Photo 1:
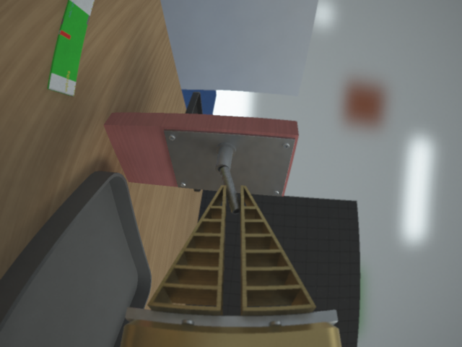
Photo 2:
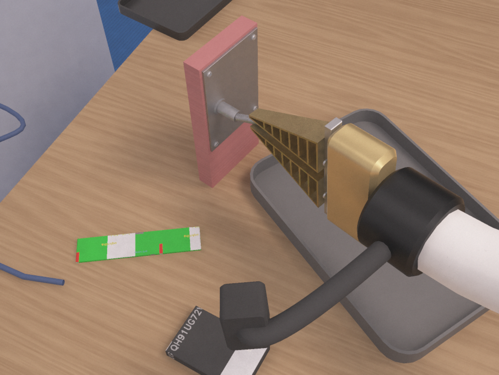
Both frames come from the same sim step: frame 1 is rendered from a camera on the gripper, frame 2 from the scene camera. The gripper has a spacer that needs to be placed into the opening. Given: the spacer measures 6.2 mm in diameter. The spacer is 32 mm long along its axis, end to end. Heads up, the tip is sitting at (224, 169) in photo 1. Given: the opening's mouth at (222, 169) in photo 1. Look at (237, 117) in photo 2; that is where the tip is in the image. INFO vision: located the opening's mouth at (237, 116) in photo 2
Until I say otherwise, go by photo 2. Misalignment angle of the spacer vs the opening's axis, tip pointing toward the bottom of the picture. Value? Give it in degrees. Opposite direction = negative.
14

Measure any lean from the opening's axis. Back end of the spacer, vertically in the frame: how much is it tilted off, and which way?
14°, up

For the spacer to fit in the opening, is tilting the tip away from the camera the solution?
No

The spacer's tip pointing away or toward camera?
away

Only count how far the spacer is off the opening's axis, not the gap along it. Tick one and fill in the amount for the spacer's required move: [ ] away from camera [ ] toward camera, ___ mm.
Away from camera, 1.9 mm
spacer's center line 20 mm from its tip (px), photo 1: (231, 195)
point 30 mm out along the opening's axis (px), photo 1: (215, 208)
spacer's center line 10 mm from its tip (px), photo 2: (247, 118)
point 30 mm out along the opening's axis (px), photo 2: (267, 133)
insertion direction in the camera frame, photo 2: [-0.78, -0.49, 0.39]
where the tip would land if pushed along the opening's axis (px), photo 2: (236, 116)
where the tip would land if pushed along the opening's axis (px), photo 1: (224, 168)

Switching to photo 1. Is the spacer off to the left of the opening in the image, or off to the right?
It's off to the right.

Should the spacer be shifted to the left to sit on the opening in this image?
Yes
